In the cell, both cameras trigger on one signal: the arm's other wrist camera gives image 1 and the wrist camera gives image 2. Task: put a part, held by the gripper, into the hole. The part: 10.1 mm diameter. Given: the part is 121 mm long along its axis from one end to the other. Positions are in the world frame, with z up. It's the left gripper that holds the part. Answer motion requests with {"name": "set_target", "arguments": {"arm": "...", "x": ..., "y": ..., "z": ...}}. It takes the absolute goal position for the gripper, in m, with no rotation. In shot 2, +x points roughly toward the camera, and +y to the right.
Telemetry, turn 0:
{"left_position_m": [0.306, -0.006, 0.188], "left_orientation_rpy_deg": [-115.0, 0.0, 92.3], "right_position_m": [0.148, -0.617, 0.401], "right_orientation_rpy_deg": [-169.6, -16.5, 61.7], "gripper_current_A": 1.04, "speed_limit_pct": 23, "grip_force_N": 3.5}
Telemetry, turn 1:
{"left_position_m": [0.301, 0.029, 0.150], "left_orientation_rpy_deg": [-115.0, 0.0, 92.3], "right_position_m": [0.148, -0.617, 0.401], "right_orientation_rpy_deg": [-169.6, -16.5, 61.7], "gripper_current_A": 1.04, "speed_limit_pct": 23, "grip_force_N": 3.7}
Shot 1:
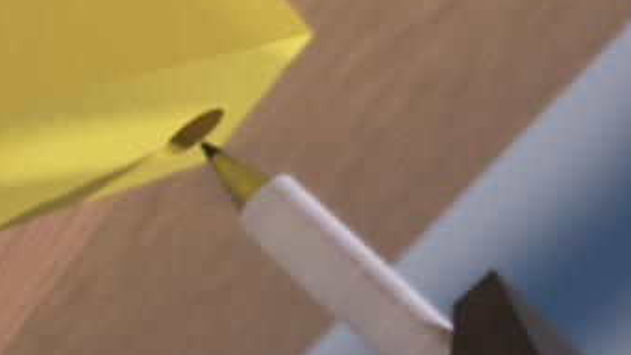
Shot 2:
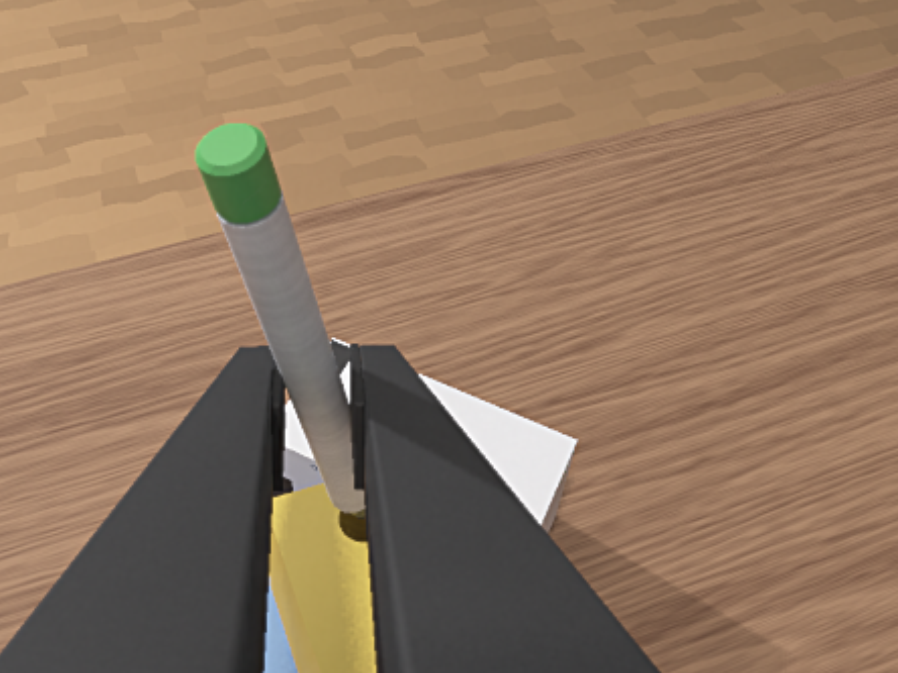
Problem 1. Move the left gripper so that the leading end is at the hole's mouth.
{"name": "set_target", "arguments": {"arm": "left", "x": 0.300, "y": 0.029, "z": 0.148}}
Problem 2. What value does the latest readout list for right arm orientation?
[-169.6, -16.5, 61.7]
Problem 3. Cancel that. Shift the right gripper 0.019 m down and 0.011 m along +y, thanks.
{"name": "set_target", "arguments": {"arm": "right", "x": 0.148, "y": -0.606, "z": 0.382}}
